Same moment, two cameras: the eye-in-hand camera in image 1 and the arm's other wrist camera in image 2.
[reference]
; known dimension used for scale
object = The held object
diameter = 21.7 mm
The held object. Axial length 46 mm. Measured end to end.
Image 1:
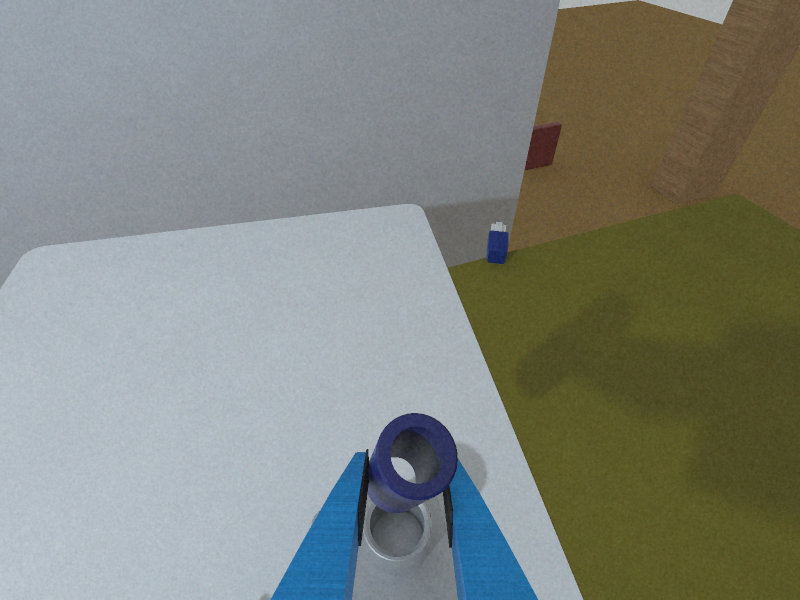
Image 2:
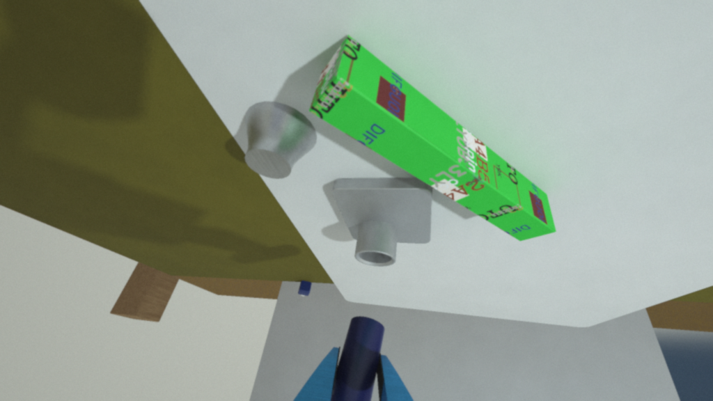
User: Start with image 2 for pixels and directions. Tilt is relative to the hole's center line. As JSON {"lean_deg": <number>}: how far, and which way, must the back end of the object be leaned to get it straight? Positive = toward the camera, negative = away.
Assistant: {"lean_deg": -16}
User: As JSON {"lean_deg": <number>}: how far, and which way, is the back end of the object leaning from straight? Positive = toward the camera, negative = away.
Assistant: {"lean_deg": 16}
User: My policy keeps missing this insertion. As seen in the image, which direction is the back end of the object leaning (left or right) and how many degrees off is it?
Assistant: Left, 7 degrees
